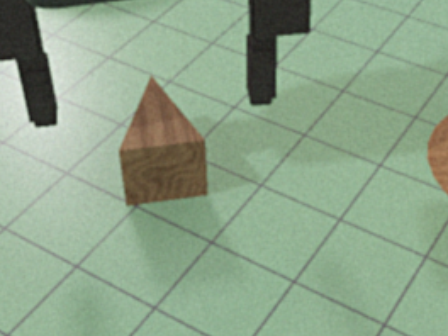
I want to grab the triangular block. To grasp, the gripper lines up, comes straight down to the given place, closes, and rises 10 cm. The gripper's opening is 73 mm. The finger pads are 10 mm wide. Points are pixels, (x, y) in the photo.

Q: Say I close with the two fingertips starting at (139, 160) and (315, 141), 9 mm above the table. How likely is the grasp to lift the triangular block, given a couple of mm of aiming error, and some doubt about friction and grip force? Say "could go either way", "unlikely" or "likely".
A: unlikely
